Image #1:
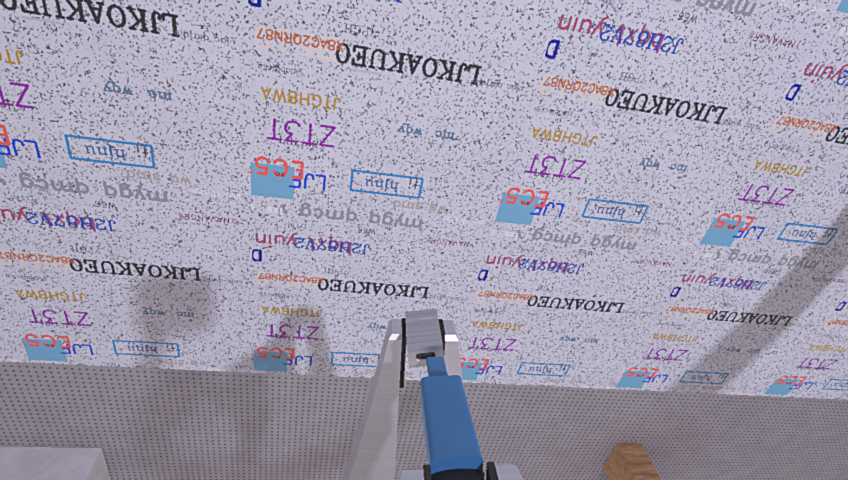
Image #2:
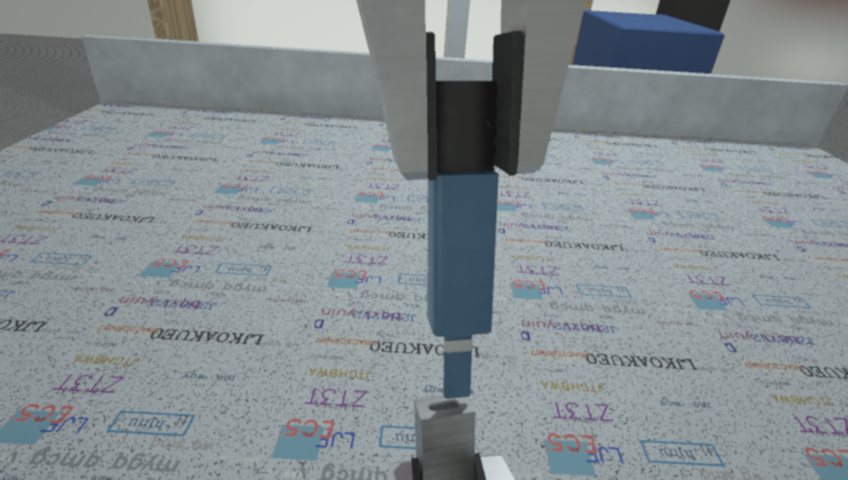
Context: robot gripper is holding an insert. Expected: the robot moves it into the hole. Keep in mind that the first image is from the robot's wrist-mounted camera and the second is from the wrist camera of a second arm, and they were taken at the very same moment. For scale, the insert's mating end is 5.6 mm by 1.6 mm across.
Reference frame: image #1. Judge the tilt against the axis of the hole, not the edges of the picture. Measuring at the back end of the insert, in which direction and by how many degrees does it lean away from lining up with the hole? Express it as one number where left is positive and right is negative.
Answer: -2°
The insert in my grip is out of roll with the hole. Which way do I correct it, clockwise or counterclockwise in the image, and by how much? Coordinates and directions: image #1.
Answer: Counterclockwise, by 5°.
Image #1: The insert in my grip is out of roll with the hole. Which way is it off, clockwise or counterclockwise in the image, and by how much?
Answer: Clockwise, by 5°.
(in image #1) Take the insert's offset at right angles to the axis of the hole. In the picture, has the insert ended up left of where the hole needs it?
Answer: No
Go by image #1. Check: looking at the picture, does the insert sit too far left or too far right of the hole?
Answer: Too far right
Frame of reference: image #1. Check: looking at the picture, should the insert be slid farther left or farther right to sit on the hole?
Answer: Farther left
